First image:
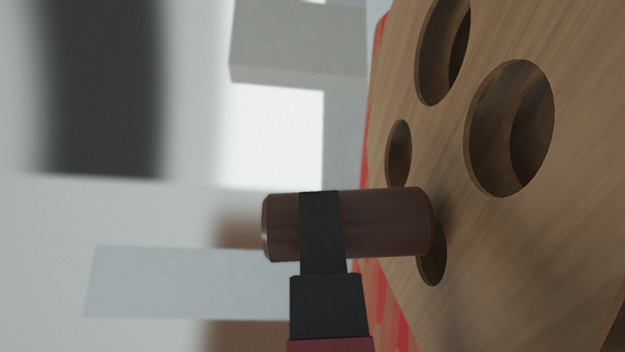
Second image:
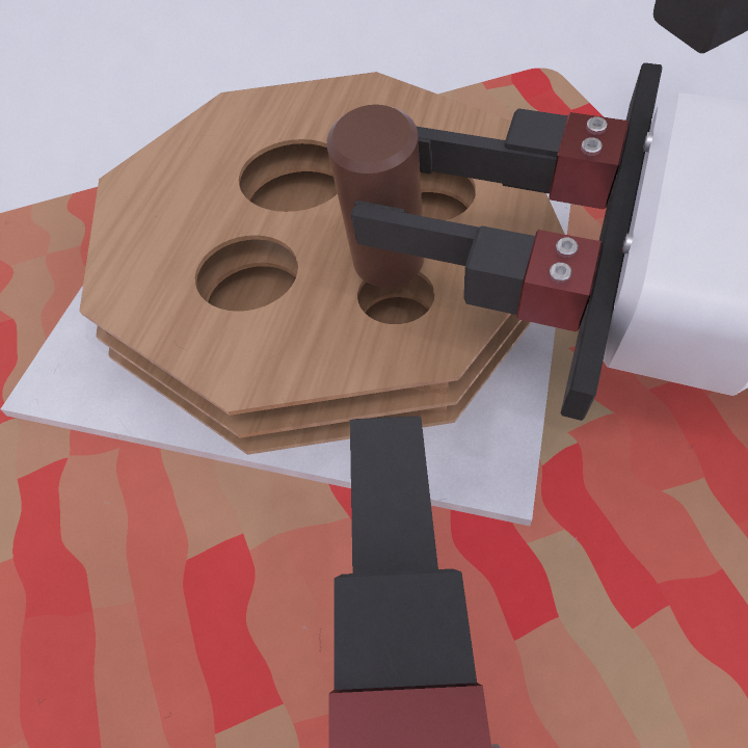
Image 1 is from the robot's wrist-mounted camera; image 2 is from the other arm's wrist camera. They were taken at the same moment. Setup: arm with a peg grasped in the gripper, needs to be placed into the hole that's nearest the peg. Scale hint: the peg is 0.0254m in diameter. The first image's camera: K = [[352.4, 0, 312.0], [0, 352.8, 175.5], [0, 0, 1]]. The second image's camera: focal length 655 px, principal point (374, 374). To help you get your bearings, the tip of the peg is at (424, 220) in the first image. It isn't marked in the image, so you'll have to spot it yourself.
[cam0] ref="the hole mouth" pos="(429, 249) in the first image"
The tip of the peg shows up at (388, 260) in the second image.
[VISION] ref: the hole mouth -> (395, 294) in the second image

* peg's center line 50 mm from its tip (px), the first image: (289, 226)
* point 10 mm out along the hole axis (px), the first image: (404, 248)
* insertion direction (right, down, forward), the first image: [0.99, 0.06, 0.12]
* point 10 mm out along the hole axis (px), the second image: (395, 274)
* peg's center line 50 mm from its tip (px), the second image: (374, 156)
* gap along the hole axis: 4 mm
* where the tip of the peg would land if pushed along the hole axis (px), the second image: (389, 269)
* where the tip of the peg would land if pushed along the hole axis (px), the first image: (436, 220)
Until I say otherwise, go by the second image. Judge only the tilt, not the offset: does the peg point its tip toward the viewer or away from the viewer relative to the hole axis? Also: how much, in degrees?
away, 8.7°
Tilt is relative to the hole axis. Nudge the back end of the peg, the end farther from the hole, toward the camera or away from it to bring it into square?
Away from it
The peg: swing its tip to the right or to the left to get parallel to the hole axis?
left
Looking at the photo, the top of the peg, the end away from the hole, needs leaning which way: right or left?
right
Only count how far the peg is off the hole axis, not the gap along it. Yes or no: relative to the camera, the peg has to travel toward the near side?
Yes
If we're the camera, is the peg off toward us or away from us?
away from us
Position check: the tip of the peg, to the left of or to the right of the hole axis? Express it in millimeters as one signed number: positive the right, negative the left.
-2
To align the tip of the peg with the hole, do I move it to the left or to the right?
right
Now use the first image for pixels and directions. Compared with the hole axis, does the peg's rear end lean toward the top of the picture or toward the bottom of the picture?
down
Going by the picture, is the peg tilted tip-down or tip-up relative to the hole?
tip-up
